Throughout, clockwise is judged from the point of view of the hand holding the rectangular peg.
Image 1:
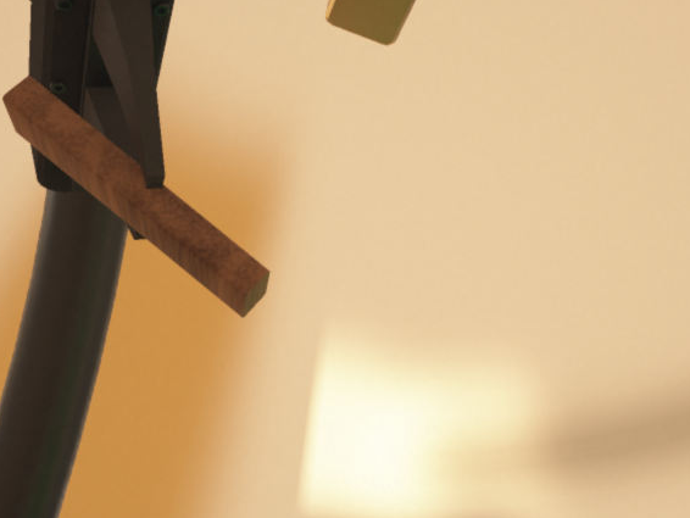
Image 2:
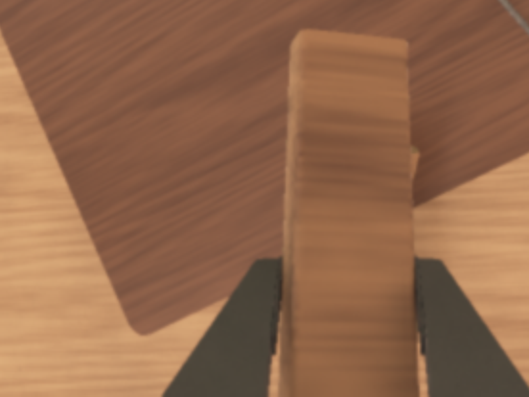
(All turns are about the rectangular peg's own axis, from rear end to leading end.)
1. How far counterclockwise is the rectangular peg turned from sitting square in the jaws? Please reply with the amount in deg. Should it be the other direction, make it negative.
-16
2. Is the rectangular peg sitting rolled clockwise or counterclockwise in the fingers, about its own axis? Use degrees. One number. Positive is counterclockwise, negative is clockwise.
-16
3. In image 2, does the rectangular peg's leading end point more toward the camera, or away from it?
Away
